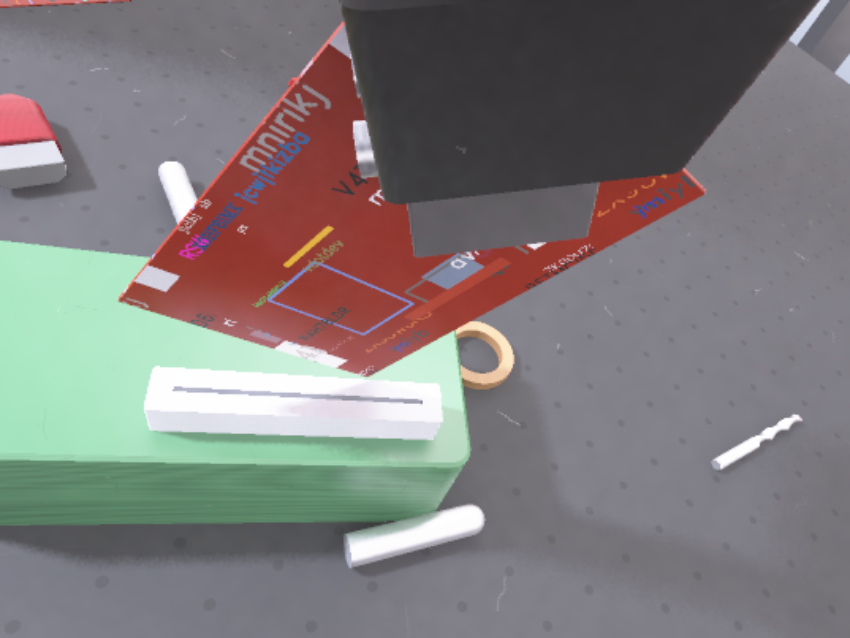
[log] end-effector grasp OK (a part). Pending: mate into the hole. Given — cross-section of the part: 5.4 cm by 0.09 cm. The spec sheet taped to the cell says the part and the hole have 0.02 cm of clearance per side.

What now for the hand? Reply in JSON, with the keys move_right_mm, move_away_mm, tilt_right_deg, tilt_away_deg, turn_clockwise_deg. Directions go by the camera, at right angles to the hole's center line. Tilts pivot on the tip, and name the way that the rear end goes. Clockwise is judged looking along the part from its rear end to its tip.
{"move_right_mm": 10.3, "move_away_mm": -4.1, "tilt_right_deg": -27, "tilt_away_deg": 10, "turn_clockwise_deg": 1}
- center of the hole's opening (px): (305,395)
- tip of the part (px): (260,343)
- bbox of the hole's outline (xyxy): [177, 386, 418, 404]
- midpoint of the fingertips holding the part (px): (487,196)
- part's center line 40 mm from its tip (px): (373,258)
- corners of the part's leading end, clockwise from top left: (126,300), (362,372), (362,376), (125,304)
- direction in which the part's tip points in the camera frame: [-0.70, 0.35, 0.62]
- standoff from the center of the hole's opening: 13.2 mm
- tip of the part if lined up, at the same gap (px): (310,362)
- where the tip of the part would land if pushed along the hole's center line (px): (259,377)
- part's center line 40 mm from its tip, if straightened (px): (264,193)
